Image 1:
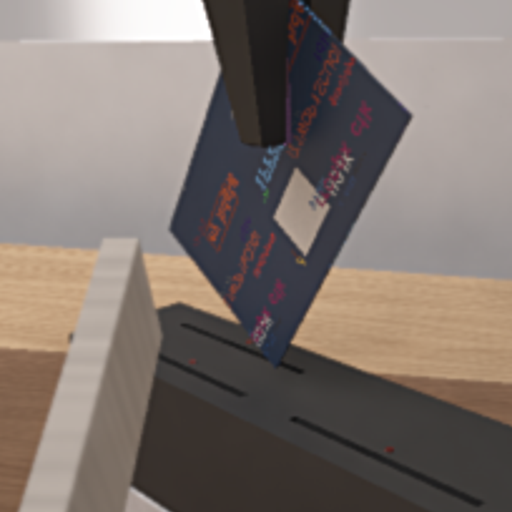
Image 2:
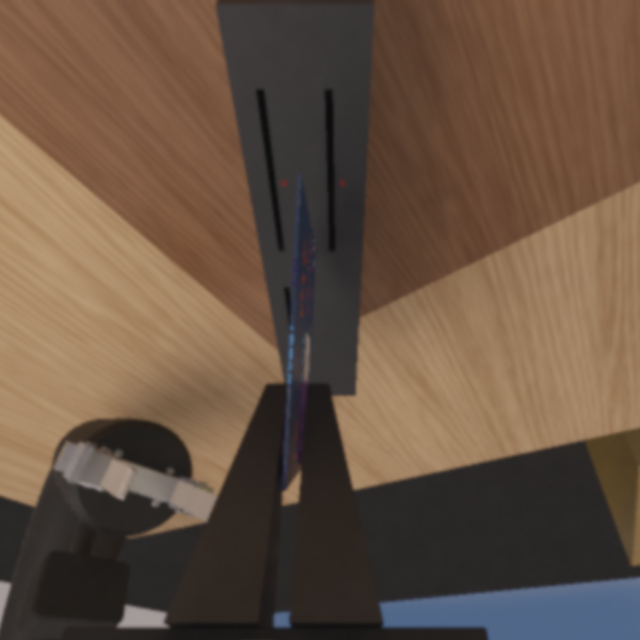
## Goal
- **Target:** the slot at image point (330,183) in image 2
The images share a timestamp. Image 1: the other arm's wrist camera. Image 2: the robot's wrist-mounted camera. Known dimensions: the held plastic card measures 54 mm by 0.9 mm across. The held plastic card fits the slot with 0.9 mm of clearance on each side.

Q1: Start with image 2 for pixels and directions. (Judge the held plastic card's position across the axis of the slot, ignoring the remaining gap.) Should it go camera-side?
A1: Yes.
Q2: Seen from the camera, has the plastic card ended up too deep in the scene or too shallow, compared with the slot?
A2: Too deep
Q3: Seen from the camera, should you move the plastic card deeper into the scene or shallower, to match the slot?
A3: Shallower
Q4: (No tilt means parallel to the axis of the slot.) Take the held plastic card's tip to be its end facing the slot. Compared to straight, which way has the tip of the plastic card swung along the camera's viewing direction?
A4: Toward the camera
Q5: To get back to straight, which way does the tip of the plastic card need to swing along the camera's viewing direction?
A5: Away from the camera
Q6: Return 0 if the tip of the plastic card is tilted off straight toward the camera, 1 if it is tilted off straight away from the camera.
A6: 0
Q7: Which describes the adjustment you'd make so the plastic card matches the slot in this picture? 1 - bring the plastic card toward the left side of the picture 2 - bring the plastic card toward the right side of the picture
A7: 2
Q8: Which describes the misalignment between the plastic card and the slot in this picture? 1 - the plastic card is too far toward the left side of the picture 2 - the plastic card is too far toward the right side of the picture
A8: 1
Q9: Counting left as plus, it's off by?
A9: 6.9 mm
